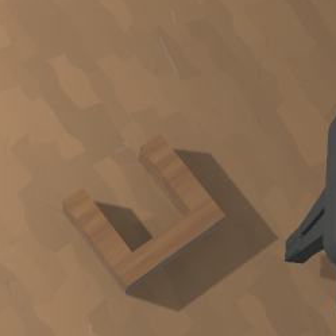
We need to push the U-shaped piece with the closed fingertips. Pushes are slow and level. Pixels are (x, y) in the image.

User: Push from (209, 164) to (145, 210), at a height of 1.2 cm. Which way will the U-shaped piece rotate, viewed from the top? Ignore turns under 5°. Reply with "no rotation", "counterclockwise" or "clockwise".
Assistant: counterclockwise
